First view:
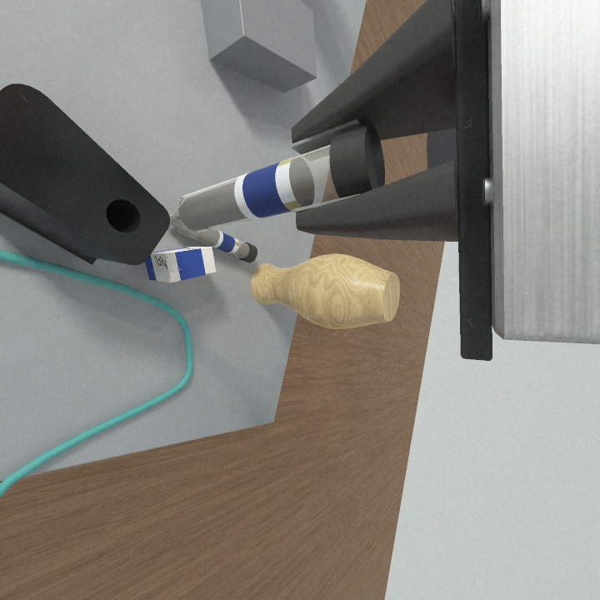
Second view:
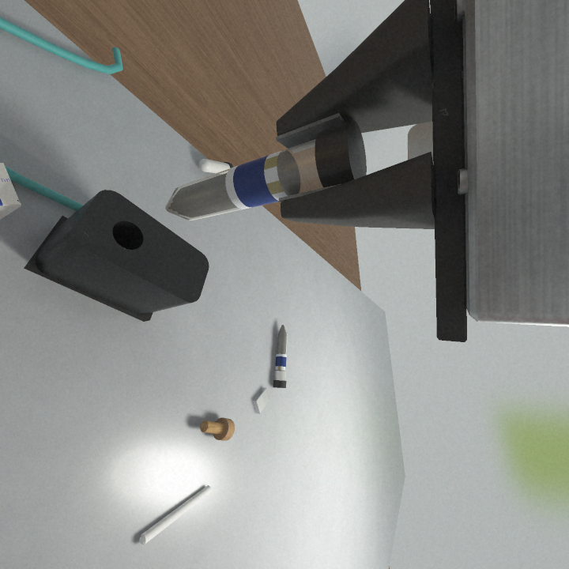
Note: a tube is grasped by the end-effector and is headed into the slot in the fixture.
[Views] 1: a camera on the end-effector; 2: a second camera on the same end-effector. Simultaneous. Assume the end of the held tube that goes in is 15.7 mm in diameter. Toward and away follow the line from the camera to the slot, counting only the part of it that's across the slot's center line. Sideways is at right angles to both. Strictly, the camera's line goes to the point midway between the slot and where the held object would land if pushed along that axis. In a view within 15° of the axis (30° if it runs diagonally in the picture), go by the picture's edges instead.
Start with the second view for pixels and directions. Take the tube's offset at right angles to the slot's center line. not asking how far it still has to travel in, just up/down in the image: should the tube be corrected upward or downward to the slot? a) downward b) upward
a
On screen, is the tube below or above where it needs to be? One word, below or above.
above
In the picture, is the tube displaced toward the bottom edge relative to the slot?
No
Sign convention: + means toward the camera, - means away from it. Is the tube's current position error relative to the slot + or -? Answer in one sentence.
The error is +.
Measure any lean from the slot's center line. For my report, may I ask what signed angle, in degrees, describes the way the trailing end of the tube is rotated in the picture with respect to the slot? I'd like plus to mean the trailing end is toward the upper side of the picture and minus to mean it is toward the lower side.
-9°
